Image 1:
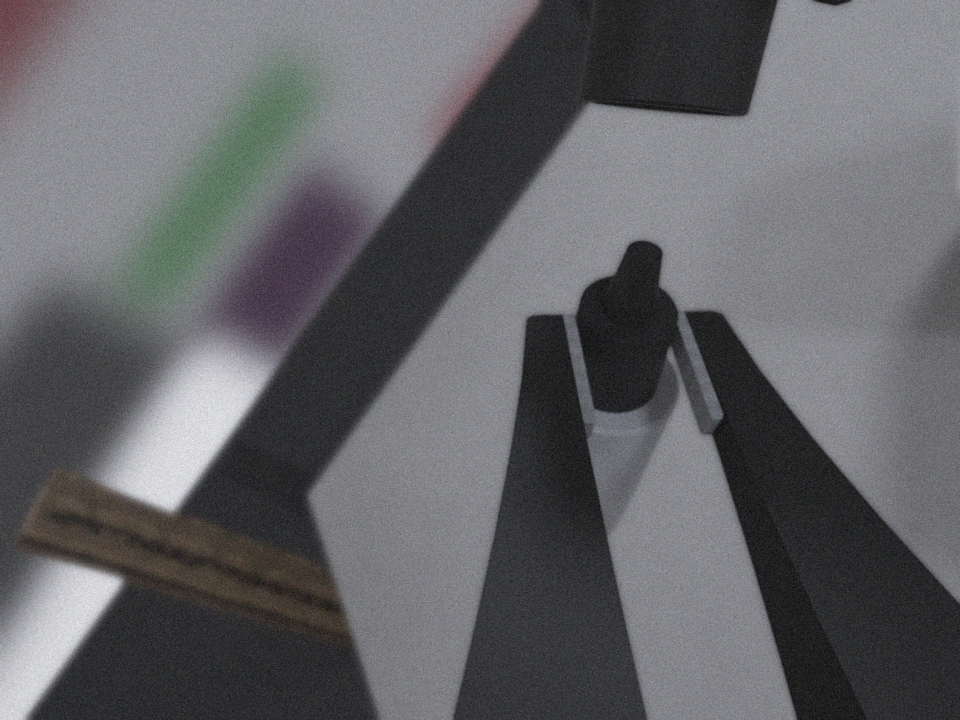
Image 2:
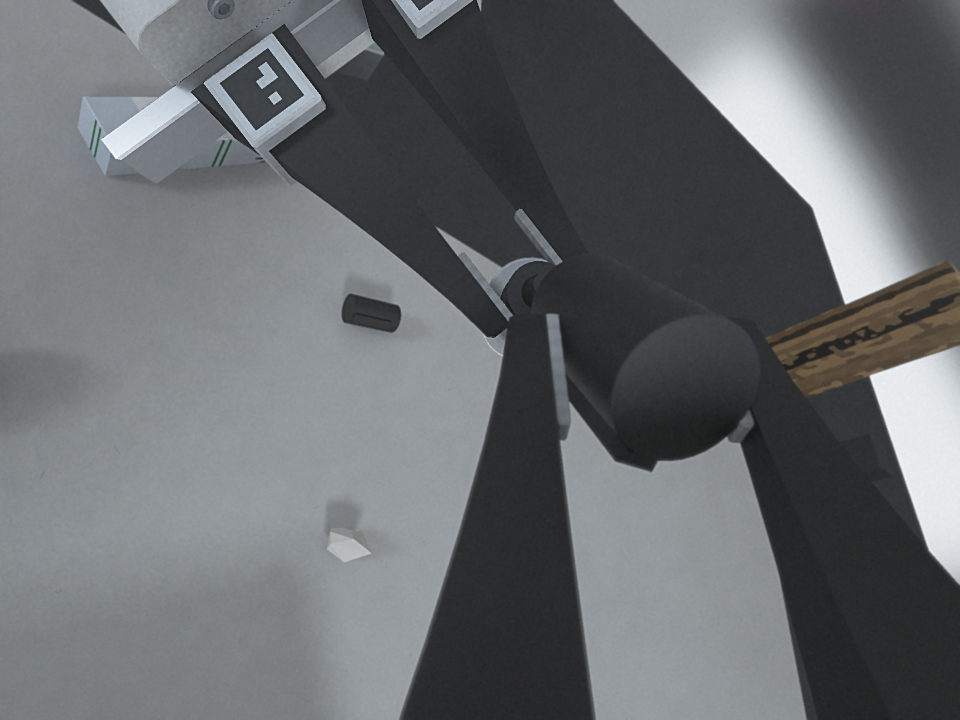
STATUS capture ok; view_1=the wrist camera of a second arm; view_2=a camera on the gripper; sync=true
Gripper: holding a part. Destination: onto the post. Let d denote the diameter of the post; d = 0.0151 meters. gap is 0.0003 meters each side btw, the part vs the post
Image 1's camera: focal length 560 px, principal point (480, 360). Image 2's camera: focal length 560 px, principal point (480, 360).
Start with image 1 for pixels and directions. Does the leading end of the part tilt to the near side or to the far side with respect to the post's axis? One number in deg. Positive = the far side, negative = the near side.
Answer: -28
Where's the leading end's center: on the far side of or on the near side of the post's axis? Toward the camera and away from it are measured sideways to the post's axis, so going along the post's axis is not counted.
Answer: Far side
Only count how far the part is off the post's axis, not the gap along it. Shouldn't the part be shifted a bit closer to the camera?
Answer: Yes
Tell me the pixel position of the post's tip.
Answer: (644, 251)
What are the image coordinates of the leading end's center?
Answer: (660, 108)
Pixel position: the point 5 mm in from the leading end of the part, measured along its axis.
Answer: (670, 59)
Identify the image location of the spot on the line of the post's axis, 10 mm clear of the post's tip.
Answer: (665, 180)
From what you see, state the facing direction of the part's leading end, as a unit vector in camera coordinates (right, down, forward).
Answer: [-0.10, 0.91, 0.40]
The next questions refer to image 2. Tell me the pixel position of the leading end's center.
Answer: (583, 308)
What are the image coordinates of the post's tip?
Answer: (545, 283)
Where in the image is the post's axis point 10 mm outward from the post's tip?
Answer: (552, 273)
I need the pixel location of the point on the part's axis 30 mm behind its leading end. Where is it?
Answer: (674, 382)
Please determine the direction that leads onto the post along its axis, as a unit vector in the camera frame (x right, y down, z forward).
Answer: [-0.01, 0.05, 1.00]
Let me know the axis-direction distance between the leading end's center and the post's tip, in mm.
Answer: 14.0 mm
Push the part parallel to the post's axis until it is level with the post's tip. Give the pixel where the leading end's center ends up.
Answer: (569, 318)
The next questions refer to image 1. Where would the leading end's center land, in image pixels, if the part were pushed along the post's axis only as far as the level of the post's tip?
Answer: (634, 211)
